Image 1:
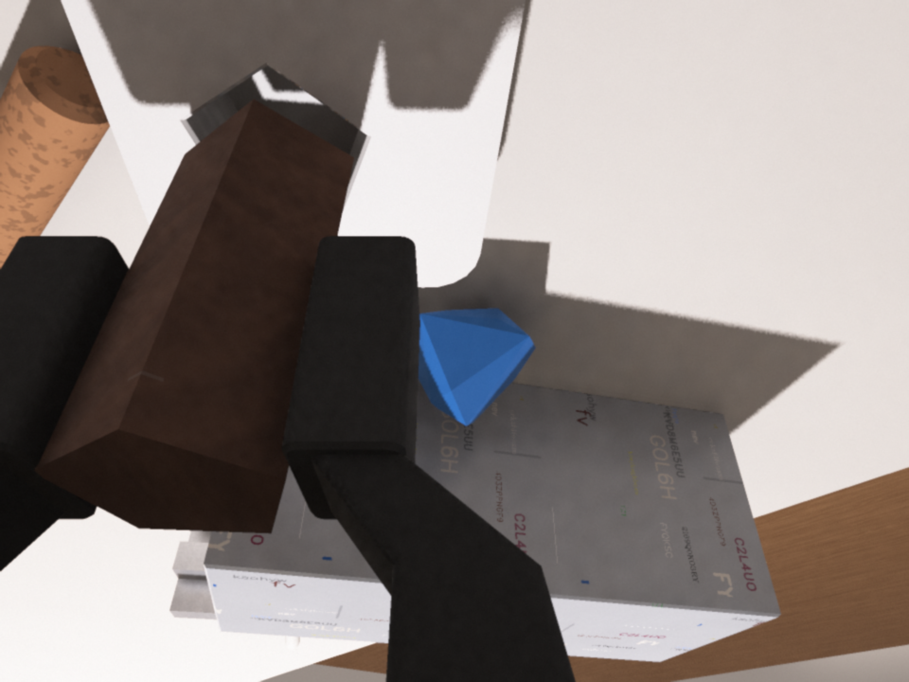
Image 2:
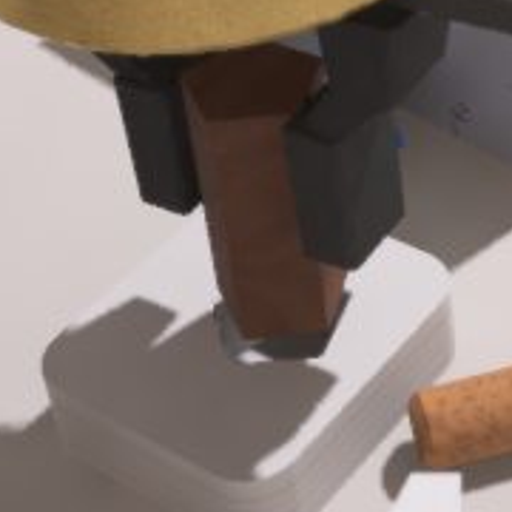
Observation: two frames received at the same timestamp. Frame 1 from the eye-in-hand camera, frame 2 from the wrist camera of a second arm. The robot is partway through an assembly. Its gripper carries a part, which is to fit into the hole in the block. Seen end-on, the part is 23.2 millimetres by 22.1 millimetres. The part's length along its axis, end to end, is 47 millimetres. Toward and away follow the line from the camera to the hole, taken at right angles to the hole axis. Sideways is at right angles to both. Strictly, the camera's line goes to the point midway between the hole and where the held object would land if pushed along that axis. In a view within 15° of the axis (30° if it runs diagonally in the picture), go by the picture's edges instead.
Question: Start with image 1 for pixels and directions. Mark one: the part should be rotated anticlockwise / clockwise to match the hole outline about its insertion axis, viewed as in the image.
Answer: clockwise

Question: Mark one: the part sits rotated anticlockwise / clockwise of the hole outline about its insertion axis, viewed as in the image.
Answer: anticlockwise

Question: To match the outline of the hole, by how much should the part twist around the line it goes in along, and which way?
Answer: Clockwise, 5°.

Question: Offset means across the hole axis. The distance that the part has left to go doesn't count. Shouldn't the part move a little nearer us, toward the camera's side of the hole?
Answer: Yes
